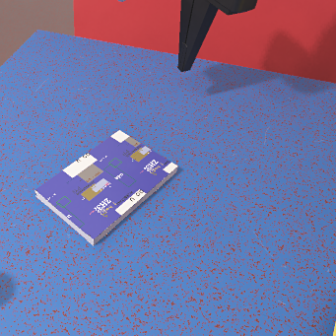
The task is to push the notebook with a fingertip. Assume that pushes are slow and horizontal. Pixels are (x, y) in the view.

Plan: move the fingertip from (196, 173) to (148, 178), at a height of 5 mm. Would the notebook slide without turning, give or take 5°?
No
